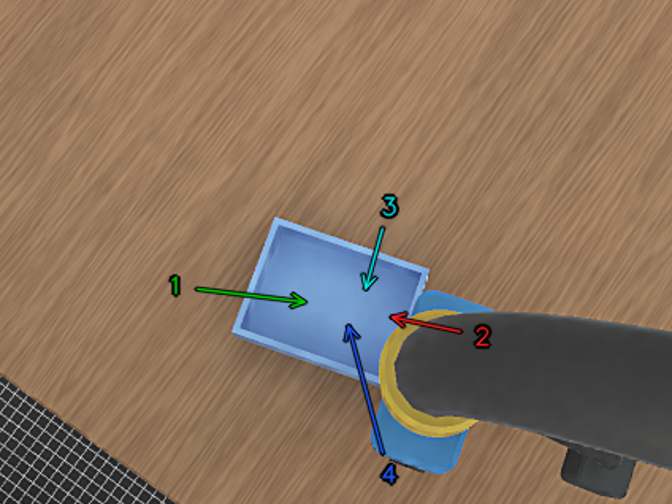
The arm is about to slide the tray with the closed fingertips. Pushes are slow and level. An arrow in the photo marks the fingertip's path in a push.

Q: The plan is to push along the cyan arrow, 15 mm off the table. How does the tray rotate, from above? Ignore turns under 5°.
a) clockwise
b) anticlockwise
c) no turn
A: a
